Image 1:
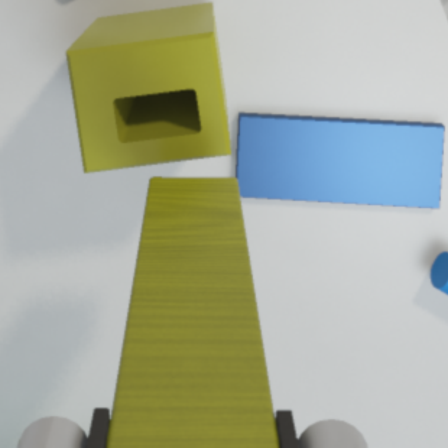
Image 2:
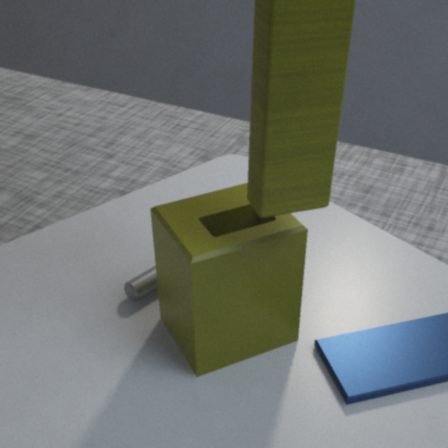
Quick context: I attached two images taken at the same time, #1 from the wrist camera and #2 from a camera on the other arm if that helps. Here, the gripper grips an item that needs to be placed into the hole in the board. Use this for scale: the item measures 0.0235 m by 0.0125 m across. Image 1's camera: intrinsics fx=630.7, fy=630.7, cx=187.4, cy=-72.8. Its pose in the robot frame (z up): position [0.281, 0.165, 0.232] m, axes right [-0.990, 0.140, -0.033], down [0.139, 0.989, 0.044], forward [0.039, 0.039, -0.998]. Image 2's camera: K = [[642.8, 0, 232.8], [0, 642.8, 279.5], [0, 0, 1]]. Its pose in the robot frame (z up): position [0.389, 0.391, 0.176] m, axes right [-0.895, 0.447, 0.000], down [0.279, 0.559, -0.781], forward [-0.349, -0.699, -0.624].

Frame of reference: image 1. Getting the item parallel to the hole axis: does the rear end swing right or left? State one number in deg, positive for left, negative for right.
1
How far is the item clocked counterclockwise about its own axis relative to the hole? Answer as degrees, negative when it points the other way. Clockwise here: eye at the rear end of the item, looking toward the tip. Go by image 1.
-8
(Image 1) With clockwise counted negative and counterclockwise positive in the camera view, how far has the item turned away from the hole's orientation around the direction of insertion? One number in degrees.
-8°
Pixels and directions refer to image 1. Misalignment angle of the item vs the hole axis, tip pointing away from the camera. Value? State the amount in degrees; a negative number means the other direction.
0
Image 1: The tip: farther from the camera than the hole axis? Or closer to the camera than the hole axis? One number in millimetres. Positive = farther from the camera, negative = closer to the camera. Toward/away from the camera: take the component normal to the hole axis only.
15.6
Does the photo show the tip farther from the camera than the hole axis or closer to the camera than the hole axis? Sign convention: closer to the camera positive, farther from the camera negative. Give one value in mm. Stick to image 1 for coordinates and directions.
-15.6
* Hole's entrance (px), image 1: (157, 115)
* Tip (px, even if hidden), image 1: (193, 197)
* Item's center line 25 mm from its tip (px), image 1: (193, 249)
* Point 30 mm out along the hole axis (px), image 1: (146, 158)
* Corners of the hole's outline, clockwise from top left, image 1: (112, 98), (195, 87), (202, 133), (118, 143)
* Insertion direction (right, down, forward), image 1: [0.03, -0.04, 1.00]
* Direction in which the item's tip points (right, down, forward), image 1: [0.01, -0.04, 1.00]
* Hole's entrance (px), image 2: (237, 218)
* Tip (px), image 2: (287, 204)
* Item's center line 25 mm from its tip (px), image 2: (293, 130)
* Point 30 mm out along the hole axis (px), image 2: (237, 139)
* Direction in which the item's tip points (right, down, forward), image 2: [-0.02, 0.79, 0.62]
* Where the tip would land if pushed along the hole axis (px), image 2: (285, 240)
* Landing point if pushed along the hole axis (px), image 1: (194, 175)
